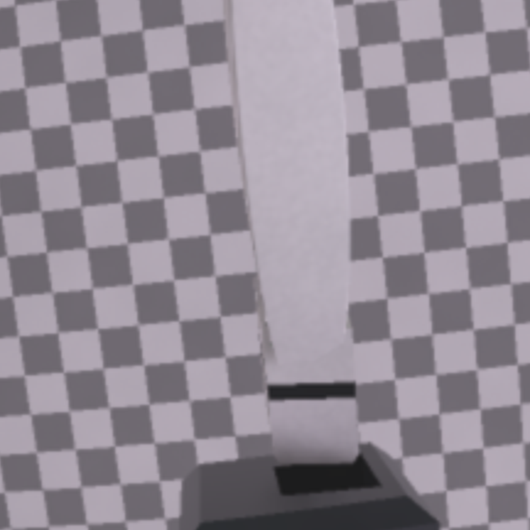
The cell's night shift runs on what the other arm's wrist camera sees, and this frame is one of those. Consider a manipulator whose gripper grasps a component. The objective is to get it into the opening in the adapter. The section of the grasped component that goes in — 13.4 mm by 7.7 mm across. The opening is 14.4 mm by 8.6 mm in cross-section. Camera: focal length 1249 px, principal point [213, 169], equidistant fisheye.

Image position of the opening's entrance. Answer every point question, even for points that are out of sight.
[324, 474]
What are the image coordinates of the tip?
[310, 433]
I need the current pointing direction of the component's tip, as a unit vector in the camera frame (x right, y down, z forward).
[0.10, 0.93, 0.36]
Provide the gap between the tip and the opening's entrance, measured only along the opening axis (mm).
2
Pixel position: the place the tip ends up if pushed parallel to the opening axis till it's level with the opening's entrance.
[312, 456]
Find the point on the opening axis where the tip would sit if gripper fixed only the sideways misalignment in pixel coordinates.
[321, 449]
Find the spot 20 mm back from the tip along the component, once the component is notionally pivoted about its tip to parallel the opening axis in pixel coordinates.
[286, 226]
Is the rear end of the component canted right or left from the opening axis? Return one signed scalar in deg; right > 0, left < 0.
+2
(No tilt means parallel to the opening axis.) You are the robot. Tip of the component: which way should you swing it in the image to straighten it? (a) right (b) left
a
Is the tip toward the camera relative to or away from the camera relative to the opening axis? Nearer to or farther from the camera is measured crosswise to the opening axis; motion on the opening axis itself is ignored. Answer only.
away
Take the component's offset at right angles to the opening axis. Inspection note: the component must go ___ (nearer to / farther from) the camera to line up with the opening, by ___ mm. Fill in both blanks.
Nearer to, 8 mm
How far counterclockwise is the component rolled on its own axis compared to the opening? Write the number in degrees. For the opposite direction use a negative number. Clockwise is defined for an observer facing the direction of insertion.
-1
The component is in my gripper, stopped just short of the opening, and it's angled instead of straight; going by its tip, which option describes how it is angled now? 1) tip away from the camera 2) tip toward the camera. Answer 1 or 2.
1
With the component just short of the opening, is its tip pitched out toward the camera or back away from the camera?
Back away from the camera
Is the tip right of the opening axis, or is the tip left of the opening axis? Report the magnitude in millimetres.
1 mm left
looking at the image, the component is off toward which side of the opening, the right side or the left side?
the left side
